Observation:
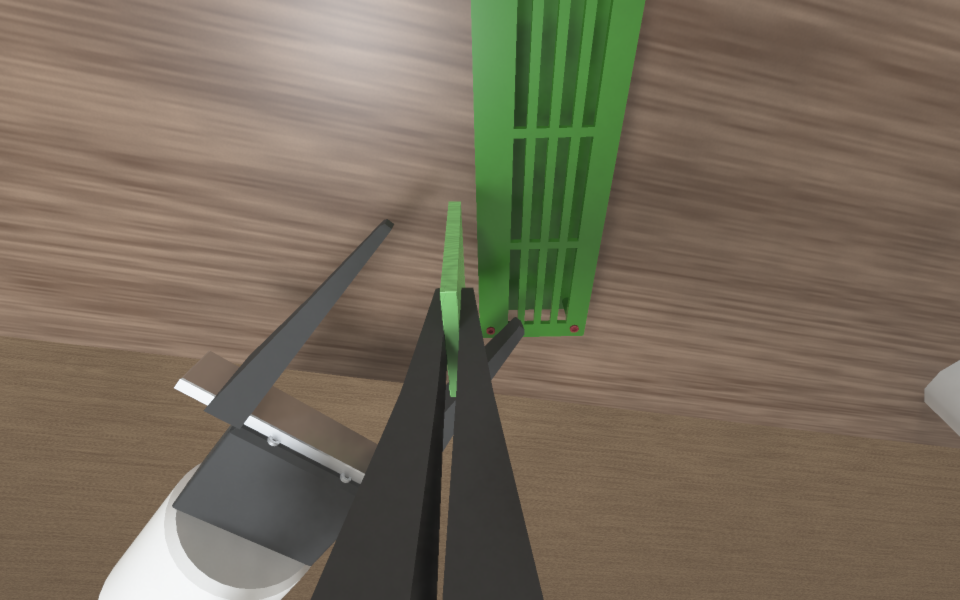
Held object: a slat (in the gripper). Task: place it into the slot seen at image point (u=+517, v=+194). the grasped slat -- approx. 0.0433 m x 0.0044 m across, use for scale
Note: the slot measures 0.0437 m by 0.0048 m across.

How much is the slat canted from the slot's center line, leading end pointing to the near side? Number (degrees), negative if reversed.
0.1
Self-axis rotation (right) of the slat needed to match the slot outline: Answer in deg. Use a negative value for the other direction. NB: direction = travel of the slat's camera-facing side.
0.0
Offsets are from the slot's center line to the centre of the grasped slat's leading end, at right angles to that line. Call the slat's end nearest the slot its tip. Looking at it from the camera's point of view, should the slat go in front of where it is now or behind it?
front
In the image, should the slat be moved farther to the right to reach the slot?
Yes
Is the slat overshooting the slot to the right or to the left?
left
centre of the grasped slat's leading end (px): (457, 252)
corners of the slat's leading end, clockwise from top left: (448, 201), (460, 201), (465, 295), (455, 295)
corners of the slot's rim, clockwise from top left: (513, 138), (526, 138), (521, 242), (510, 242)
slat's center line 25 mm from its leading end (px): (456, 290)
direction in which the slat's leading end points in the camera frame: [-0.02, -0.63, 0.78]
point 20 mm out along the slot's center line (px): (522, 218)
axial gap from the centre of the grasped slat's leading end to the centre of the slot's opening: 14.0 mm
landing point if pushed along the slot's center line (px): (458, 234)
